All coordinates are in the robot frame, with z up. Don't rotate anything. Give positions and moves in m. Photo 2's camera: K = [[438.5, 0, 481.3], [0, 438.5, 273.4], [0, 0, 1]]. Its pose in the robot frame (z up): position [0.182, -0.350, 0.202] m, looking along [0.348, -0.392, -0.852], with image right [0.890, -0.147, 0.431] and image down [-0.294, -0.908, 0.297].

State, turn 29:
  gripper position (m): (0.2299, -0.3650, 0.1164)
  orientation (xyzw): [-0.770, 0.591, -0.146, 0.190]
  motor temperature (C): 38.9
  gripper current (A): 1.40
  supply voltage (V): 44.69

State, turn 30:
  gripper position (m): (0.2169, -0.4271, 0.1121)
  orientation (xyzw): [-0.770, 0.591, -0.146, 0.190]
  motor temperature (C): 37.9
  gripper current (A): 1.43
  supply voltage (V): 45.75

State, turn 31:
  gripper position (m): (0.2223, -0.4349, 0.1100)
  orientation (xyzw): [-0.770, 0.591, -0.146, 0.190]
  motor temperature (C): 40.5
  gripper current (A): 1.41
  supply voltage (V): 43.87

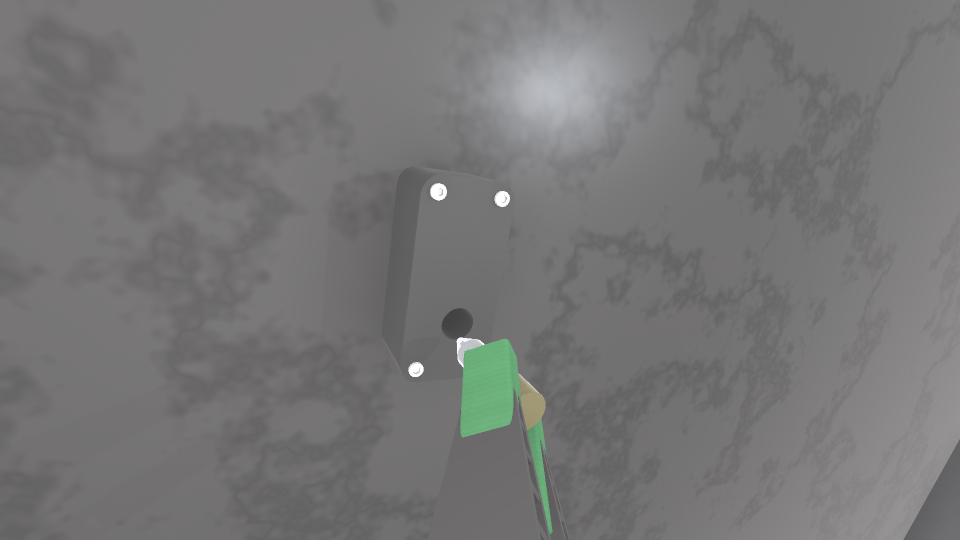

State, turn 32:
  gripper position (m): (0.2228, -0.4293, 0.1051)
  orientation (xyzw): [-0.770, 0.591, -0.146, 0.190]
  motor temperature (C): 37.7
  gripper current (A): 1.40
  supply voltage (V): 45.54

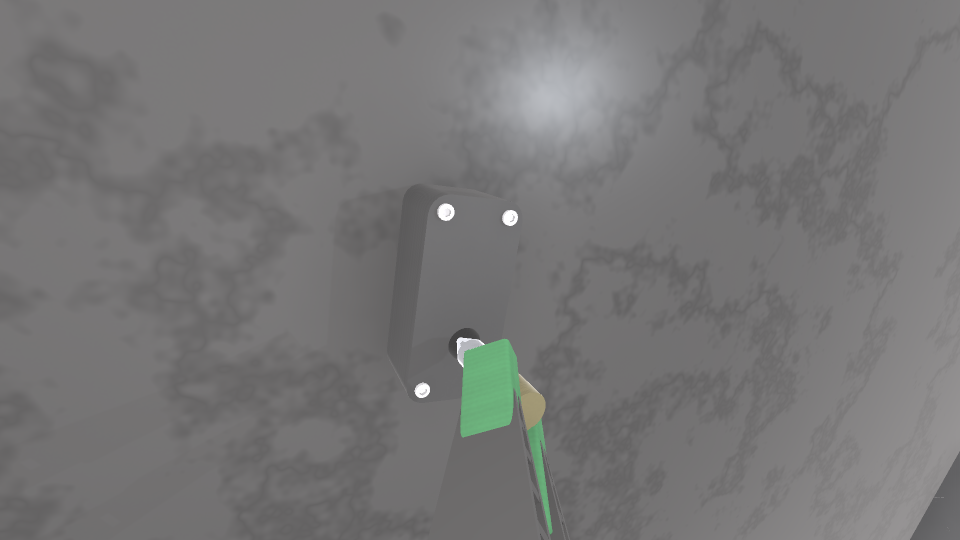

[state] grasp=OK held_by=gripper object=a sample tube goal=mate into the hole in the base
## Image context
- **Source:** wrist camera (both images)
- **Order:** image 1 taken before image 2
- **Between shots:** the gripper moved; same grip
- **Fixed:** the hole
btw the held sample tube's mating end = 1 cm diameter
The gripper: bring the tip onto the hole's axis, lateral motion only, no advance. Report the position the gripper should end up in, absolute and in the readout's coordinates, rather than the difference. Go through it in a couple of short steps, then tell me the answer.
Now at (0.2228, -0.4293, 0.1051)
Move by (0.0020, -0.0030, 0.0000)
x: 0.2228 + 0.0020 = 0.2248
y: -0.4293 - 0.0030 = -0.4323
z: 0.1051 + 0.0000 = 0.1051
=> (0.2248, -0.4323, 0.1051)

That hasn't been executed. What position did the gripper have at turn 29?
(0.2299, -0.3650, 0.1164)

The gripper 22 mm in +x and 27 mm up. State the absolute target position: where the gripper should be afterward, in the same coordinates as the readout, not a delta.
(0.2448, -0.4293, 0.1321)
